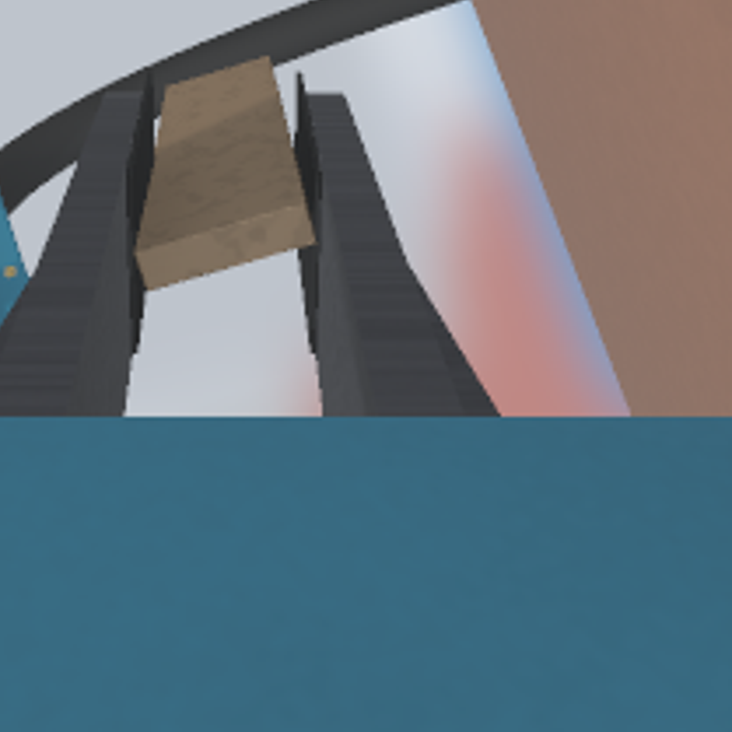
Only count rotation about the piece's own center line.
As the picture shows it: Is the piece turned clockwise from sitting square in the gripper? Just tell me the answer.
No
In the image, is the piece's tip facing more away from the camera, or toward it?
Away
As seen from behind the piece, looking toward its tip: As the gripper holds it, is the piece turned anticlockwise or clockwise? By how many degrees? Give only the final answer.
17° anticlockwise
